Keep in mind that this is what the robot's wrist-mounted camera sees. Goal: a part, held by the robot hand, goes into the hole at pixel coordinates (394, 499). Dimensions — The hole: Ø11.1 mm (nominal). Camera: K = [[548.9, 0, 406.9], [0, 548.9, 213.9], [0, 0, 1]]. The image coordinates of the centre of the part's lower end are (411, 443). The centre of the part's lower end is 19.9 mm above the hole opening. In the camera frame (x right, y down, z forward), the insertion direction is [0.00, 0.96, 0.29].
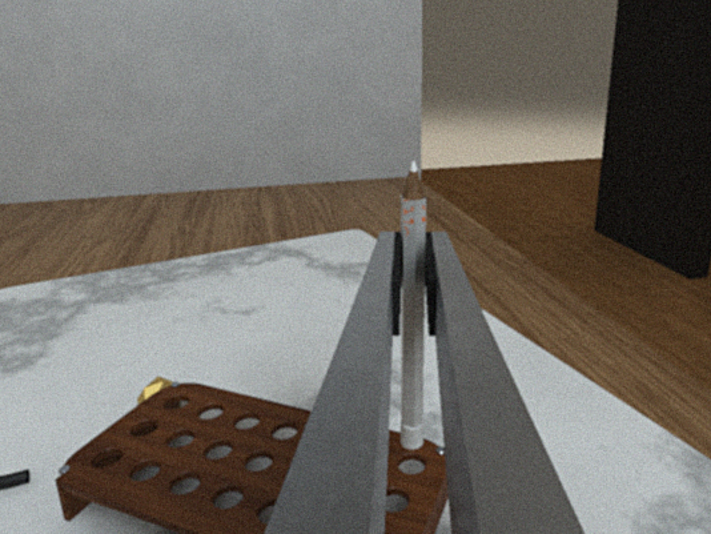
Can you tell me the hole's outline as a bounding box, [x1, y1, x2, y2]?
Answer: [379, 487, 409, 511]
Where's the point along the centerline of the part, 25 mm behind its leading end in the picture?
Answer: (412, 386)
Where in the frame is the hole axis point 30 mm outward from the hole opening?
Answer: (393, 430)
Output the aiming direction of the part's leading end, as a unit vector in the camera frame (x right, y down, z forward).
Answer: [0.00, 0.94, 0.34]
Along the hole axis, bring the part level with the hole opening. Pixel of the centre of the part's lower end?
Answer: (411, 487)
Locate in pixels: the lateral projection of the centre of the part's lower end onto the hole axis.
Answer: (393, 454)
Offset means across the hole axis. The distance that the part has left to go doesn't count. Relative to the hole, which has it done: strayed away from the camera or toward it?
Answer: away
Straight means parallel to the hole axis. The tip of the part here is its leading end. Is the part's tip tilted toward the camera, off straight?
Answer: No.
